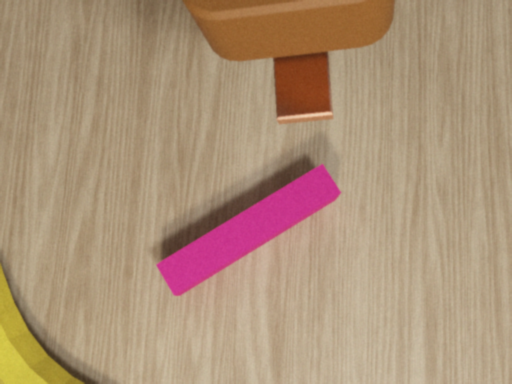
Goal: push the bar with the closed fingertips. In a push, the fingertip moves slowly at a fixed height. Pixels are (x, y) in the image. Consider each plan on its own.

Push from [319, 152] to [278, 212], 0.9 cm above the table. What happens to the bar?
It slides, and turns clockwise by about 20° (seen from above).

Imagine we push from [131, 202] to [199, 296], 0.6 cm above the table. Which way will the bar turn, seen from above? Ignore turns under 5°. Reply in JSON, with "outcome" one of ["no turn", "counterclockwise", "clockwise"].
{"outcome": "counterclockwise"}

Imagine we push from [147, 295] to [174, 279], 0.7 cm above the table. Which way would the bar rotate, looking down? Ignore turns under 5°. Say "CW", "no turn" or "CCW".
no turn

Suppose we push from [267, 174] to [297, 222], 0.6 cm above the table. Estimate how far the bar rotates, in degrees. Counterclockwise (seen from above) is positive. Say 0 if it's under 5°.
-27

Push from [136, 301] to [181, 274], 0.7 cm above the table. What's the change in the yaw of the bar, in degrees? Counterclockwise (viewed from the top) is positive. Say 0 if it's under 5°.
0

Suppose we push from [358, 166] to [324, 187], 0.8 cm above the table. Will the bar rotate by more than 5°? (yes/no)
no
